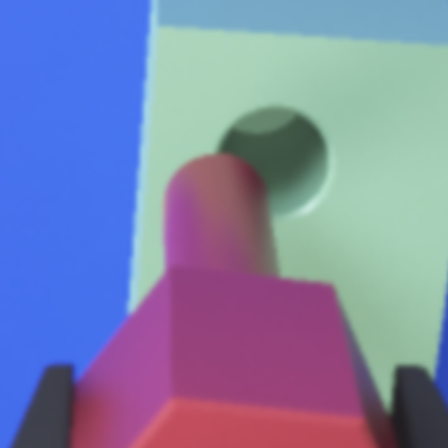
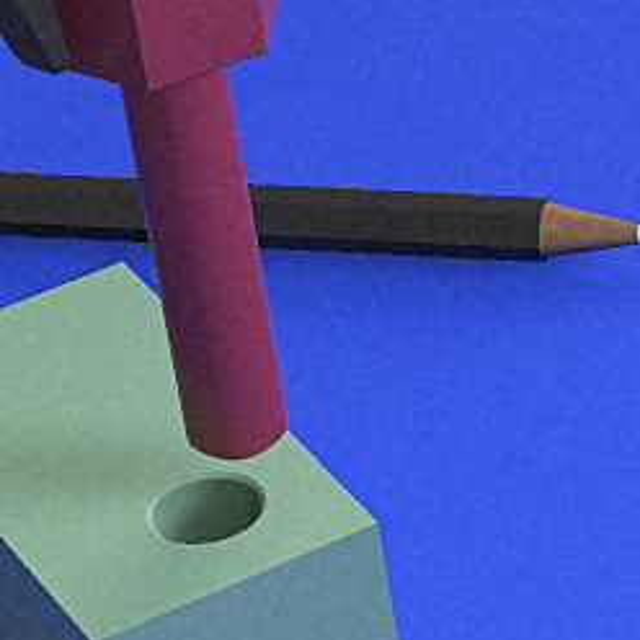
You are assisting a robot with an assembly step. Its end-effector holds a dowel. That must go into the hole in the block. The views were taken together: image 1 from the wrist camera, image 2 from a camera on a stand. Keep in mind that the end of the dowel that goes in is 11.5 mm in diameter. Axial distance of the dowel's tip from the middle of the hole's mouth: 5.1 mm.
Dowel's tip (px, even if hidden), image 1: (215, 199)
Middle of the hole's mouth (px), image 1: (274, 164)
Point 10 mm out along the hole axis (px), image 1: (279, 192)
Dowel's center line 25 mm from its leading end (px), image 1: (222, 279)
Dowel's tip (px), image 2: (239, 438)
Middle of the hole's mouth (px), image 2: (206, 507)
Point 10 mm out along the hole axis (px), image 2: (192, 436)
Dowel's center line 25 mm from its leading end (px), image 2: (206, 255)
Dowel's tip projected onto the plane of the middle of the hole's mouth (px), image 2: (246, 474)
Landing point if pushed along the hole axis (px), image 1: (213, 185)
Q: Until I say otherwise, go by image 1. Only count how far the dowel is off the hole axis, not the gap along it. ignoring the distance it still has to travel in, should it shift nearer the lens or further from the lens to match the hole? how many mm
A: nearer the lens, 1.3 mm
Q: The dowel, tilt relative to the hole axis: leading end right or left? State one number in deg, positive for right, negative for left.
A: 0
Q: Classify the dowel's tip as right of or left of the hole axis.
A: Left
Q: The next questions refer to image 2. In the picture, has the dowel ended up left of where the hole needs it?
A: No
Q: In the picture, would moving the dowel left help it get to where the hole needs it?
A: Yes
